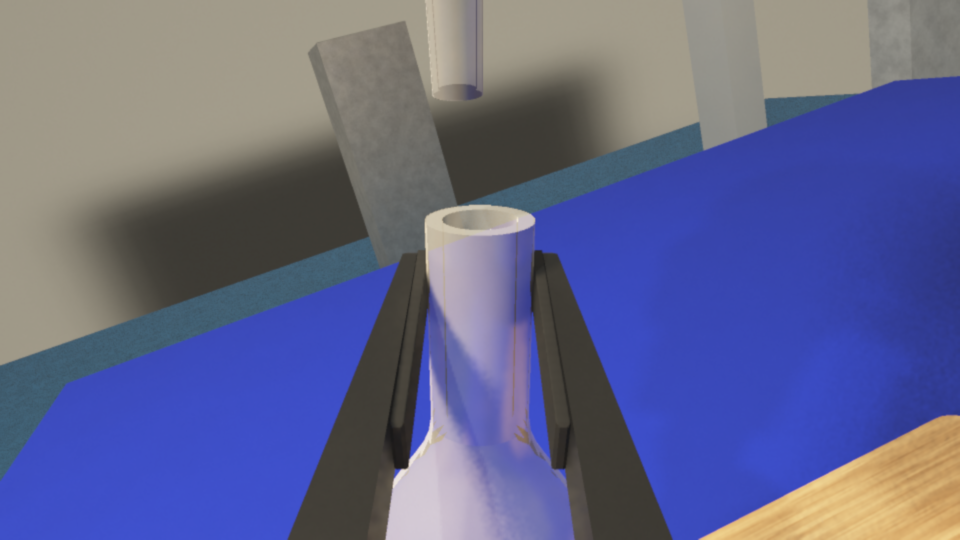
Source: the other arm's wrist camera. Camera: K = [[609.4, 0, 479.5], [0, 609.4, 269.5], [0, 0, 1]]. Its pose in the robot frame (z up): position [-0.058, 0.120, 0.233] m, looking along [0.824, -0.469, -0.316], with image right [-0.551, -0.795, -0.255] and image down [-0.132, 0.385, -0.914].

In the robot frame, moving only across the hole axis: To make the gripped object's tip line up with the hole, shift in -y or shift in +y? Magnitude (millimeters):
-y, 5 mm
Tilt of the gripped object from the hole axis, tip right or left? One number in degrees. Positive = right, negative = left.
1.2
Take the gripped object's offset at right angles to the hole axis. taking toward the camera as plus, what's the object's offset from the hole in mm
+4 mm
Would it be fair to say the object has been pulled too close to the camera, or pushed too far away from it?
pulled
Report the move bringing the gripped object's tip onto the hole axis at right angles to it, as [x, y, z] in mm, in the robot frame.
[1.5, -4.6, -0.7]
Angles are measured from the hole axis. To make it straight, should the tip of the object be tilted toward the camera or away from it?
The tip should be tilted 9.6° toward the camera.
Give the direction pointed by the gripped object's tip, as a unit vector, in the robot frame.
[0.29, 0.08, -0.95]
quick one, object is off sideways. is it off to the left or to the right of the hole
to the left
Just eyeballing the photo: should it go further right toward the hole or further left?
It should go further right.
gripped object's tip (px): (457, 94)
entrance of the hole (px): (480, 219)
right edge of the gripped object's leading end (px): (483, 93)
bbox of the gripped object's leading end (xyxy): [432, 88, 482, 101]
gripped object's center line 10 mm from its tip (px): (455, 15)
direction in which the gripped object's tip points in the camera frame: [0.02, 0.87, 0.50]
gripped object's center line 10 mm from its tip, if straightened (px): (456, 15)
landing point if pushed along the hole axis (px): (459, 226)
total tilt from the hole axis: 9.7°
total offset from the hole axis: 5 mm
